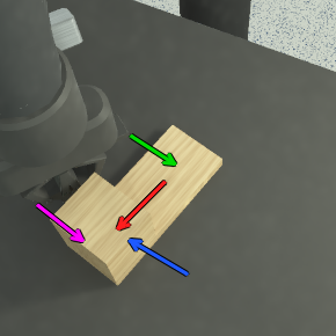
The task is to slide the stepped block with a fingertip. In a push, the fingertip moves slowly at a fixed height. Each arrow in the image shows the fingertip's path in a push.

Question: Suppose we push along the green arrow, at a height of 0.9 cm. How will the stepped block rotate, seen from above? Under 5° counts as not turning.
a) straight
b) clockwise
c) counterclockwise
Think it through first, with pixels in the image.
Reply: The push goes from (131, 136) to (174, 163).
In the image, it goes mostly right.
The center of mass is at (122, 217). Projected to the push's height, it's at (124, 223).
The push's line passes above the center of mass.
Pushing right, above the center of mass, turns it clockwise.
Answer: b
